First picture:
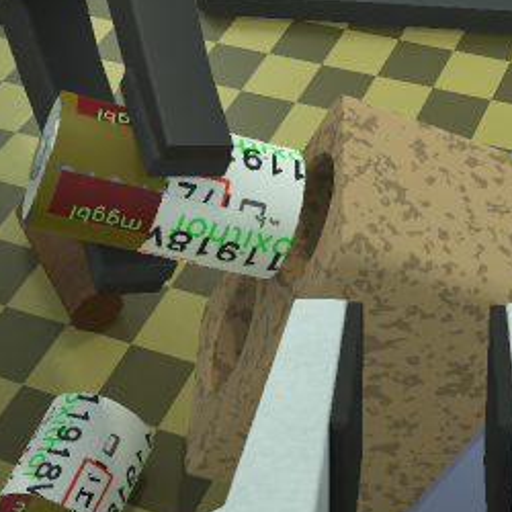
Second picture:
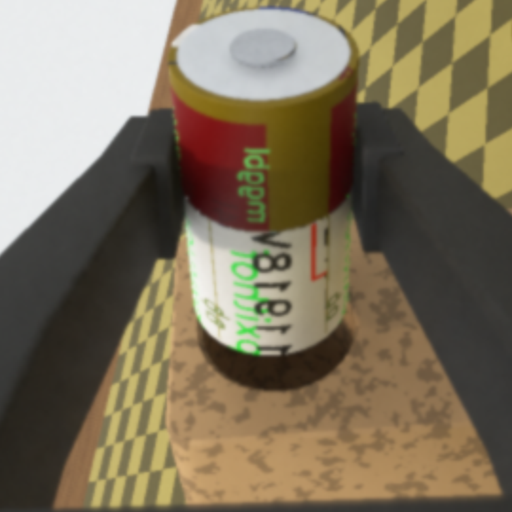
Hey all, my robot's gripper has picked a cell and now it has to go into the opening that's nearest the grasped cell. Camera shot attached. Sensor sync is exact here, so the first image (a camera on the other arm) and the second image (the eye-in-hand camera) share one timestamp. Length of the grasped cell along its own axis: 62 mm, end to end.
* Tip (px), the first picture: [281, 214]
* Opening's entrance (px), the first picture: [304, 218]
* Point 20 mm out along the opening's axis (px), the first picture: [232, 195]
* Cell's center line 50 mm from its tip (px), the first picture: [86, 168]
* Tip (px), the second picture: [270, 295]
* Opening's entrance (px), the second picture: [278, 322]
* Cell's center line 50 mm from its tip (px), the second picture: [264, 103]
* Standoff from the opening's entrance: 7 mm
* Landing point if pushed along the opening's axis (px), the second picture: [273, 315]
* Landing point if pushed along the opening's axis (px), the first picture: [305, 221]
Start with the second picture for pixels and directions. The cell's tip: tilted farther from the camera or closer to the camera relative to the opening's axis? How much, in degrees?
Closer, 3 degrees
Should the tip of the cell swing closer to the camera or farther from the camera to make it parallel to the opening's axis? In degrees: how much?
Farther, 3 degrees
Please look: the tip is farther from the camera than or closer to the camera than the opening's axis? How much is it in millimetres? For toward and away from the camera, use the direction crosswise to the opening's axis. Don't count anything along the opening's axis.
Farther, 2 mm
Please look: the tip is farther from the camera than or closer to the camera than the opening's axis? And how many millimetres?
Farther, 2 mm
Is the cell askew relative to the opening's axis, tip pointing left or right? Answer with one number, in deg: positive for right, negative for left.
-3
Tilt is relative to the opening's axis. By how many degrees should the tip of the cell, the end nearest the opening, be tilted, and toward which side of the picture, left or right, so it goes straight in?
3° to the right
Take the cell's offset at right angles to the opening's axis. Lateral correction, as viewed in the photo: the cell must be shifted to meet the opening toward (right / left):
Right
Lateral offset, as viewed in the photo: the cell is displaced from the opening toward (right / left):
Left
